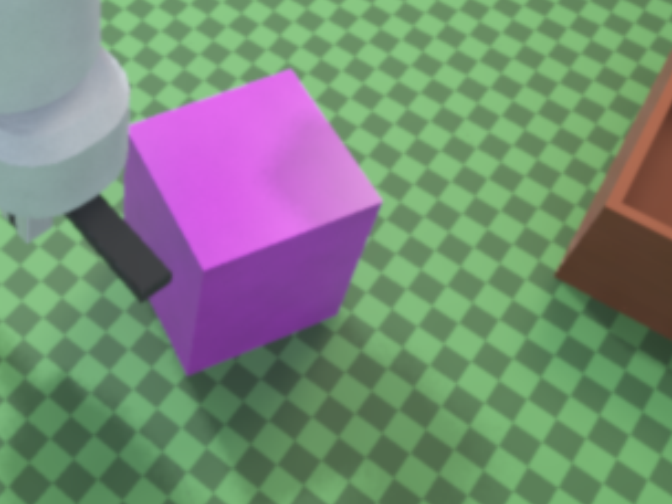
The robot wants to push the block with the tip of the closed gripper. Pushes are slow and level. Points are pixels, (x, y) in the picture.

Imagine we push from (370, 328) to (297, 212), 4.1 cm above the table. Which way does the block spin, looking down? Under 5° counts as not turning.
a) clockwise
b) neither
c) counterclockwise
c
